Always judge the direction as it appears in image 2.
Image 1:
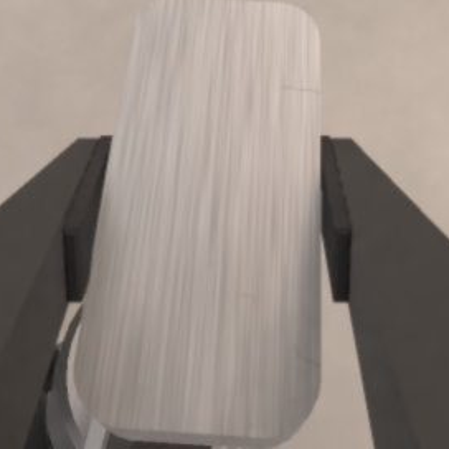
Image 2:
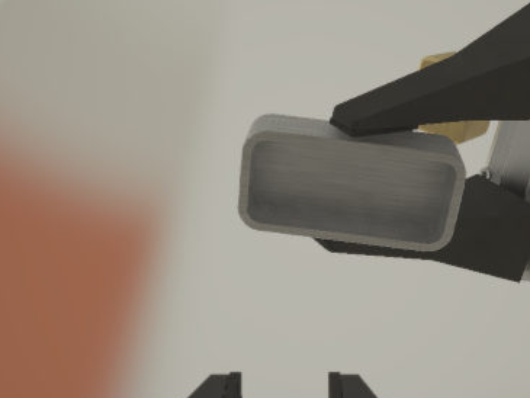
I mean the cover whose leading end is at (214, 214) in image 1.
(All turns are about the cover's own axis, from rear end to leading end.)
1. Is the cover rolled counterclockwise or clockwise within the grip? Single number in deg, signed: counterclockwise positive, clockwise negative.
3
